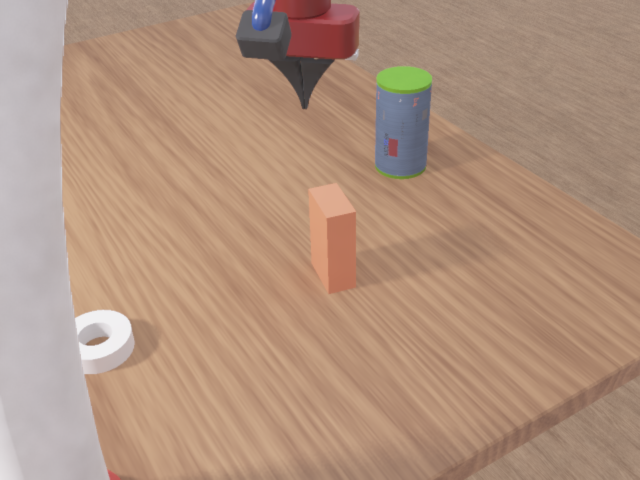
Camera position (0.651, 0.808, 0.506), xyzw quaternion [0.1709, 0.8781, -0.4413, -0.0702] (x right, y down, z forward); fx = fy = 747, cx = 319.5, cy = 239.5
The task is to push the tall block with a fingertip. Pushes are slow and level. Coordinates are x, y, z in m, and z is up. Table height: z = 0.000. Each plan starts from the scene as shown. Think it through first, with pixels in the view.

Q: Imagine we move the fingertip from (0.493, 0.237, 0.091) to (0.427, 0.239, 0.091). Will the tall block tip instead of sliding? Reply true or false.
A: Center of mass: (332, 238)
Path: (270, 217) to (334, 203)
The push is 0.091 m up, and the edge of the base is 0.015 m past the center of mass.
Tipping takes table friction over about 0.2, and most tables have more.
Answer: true

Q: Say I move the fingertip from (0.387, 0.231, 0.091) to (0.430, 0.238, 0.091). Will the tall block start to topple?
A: Center of mass: (332, 238)
Path: (368, 190) to (331, 203)
The push is 0.091 m up, and the edge of the base is 0.018 m past the center of mass.
Tipping takes table friction over about 0.2, and most tables have more.
Answer: Yes
